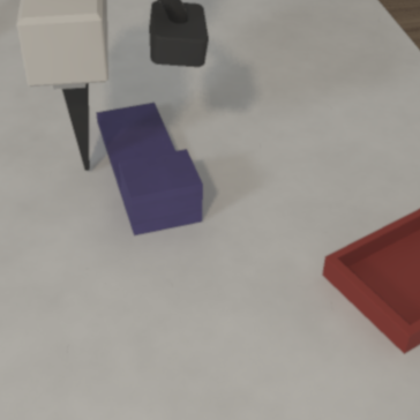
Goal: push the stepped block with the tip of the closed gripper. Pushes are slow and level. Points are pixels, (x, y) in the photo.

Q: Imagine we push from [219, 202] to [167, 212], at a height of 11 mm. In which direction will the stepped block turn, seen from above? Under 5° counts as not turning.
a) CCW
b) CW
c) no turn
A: b
